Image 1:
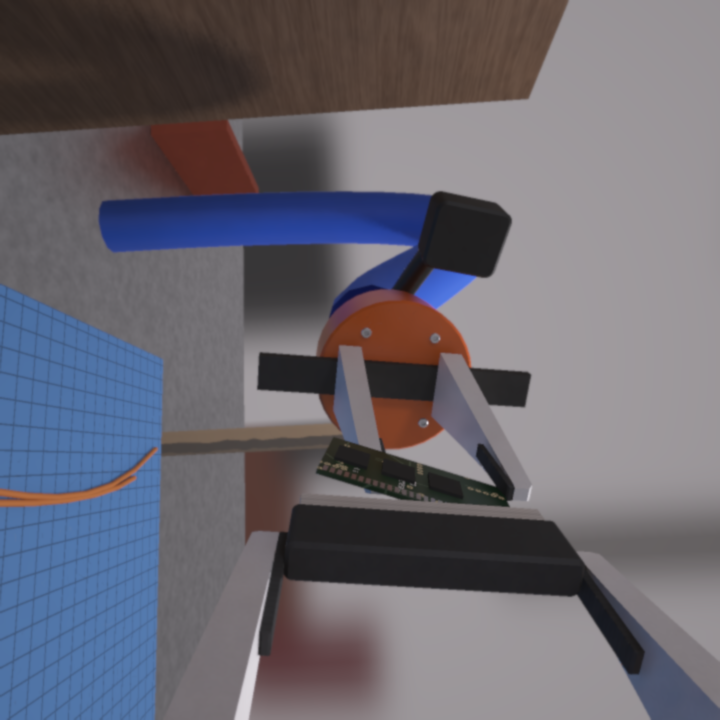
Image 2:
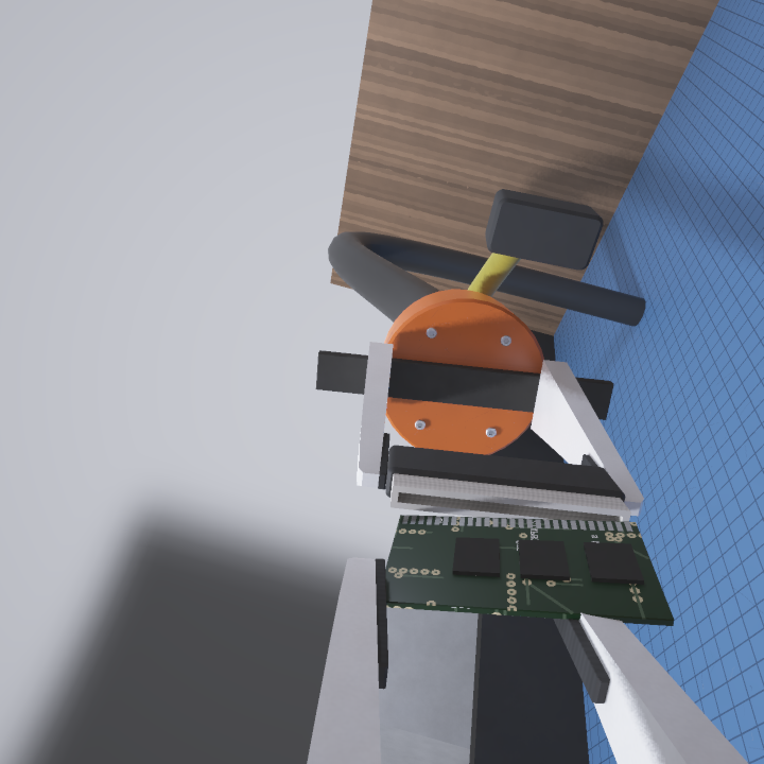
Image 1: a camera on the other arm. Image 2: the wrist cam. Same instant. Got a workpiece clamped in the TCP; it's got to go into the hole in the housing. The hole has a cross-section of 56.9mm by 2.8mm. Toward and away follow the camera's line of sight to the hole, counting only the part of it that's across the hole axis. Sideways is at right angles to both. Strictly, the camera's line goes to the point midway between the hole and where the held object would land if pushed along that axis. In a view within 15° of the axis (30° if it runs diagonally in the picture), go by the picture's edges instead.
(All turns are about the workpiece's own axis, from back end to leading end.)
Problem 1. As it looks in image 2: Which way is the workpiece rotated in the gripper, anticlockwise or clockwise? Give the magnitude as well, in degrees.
11 degrees anticlockwise
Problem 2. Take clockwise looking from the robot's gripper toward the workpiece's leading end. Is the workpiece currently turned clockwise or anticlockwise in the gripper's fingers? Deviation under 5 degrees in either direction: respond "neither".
Anticlockwise
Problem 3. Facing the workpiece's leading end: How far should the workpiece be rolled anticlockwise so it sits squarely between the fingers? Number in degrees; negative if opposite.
11
